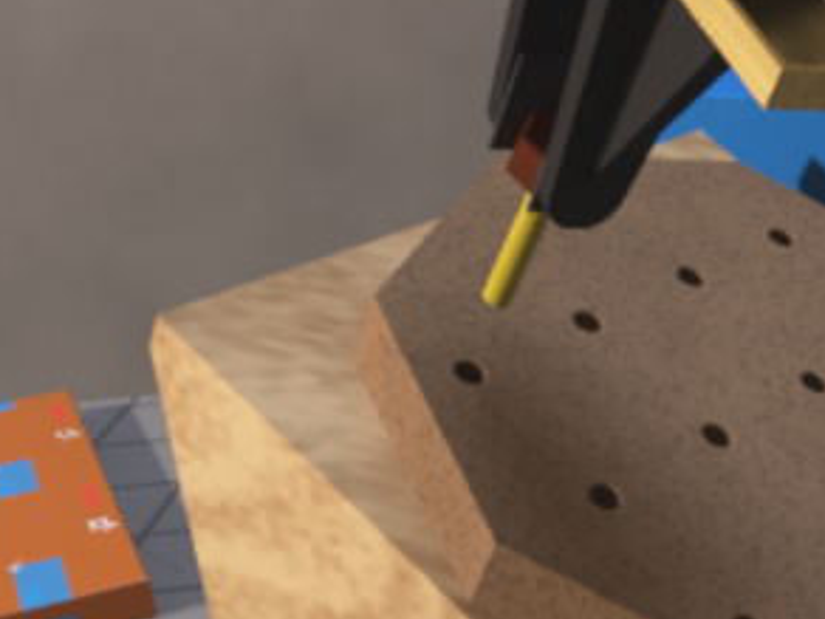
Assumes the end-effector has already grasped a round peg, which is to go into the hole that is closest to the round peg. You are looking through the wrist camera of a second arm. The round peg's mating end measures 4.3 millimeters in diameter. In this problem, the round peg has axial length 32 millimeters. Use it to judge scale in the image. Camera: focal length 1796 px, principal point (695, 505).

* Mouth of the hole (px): (470, 372)
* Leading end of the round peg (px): (497, 297)
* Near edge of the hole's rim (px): (466, 381)
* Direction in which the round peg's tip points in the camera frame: [-0.39, 0.61, 0.70]
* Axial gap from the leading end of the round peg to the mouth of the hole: 12.2 mm
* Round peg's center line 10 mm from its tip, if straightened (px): (516, 245)
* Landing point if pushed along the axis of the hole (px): (474, 356)
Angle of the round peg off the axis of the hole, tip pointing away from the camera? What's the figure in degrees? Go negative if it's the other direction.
5
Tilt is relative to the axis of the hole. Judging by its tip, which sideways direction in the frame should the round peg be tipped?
Right
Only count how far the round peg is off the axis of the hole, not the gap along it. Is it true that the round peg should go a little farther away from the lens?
No
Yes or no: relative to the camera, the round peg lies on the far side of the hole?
Yes
